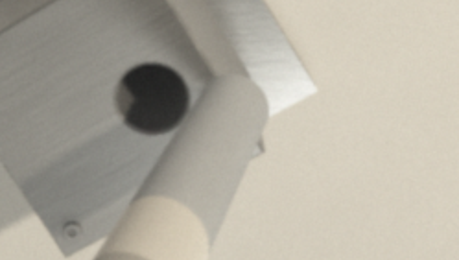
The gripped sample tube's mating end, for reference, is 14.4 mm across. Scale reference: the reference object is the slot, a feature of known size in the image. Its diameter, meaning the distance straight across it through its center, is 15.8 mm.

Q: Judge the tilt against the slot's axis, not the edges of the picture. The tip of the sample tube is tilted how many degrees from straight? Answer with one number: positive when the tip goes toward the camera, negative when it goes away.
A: +4°

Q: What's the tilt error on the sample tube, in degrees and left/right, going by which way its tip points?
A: 15° right

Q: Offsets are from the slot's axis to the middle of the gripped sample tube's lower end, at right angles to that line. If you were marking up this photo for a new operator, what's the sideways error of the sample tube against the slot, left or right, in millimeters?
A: Right, 17.6 mm

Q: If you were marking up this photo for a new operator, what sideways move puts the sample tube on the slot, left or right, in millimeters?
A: Left, 17.6 mm

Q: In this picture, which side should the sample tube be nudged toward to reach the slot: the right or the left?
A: It should be nudged toward the left.

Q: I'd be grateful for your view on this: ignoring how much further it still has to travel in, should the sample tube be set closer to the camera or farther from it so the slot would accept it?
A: farther

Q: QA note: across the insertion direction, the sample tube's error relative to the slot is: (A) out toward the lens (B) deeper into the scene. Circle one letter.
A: A

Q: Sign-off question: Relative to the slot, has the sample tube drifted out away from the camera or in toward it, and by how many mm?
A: In toward the camera, 2.7 mm
